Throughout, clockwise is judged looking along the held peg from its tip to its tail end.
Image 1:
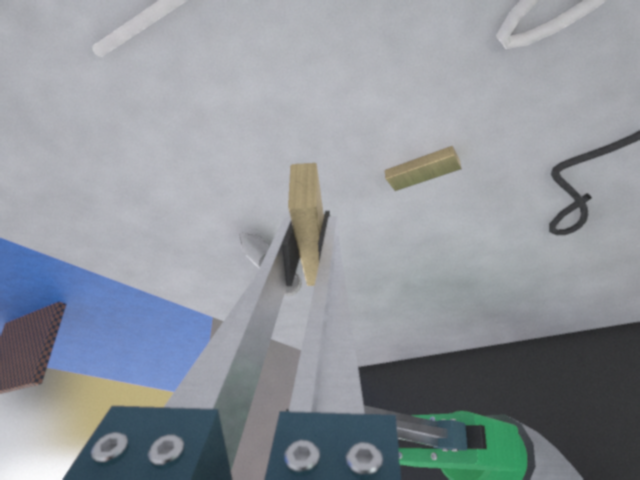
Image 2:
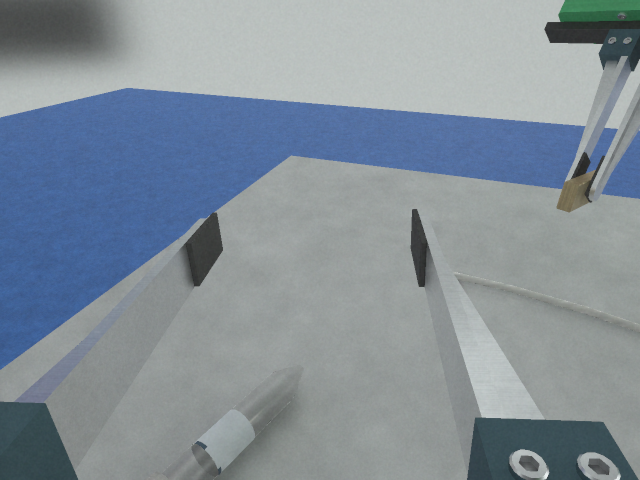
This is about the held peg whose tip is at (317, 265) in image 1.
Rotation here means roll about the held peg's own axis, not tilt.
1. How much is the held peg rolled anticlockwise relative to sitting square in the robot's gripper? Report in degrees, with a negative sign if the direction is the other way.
-3

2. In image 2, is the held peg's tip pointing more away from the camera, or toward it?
toward

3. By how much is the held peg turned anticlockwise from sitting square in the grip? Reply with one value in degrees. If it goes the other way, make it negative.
-3
